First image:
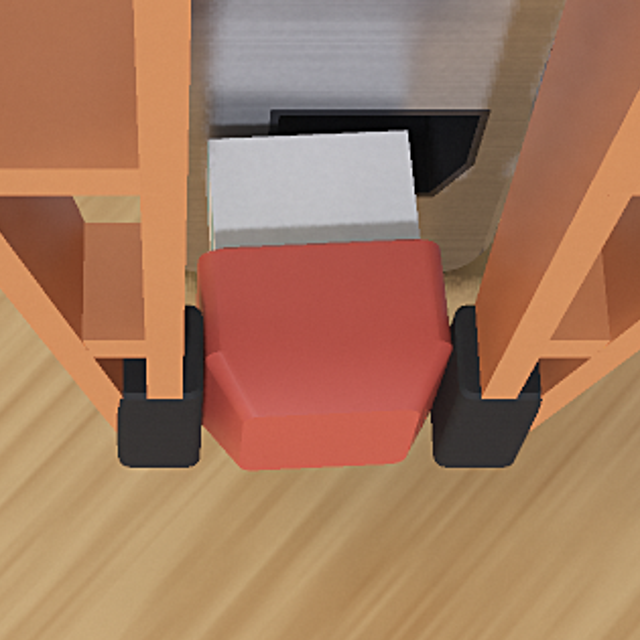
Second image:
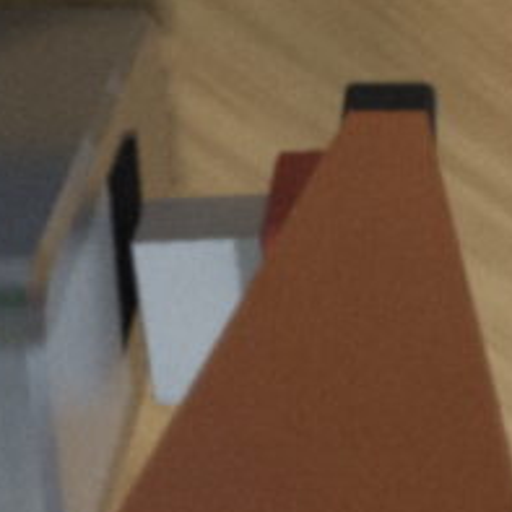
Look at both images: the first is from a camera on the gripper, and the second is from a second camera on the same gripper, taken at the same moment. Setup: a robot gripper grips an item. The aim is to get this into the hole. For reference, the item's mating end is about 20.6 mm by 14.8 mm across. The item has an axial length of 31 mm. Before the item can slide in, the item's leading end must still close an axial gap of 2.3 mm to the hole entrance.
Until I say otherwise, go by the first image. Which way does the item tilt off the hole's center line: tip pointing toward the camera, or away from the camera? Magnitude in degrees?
Toward, 1 degree
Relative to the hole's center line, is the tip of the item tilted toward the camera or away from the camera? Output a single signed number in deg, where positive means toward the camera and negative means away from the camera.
1
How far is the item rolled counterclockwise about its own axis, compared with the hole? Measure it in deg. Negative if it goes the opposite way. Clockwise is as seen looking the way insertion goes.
0
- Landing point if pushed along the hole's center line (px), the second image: (133, 287)
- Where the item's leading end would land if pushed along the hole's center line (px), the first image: (301, 154)
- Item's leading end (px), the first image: (302, 172)
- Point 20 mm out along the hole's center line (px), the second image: (311, 228)
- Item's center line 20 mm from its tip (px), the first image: (317, 339)
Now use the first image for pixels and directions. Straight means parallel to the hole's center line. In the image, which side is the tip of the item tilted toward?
Left
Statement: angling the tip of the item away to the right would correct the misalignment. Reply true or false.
true
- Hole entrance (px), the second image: (128, 228)
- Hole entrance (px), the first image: (371, 155)
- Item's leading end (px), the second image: (153, 287)
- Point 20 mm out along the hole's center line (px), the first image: (379, 320)
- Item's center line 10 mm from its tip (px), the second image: (243, 283)
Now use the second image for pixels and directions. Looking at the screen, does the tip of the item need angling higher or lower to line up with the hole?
Higher
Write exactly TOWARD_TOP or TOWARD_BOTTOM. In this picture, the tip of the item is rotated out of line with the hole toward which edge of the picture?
TOWARD_BOTTOM
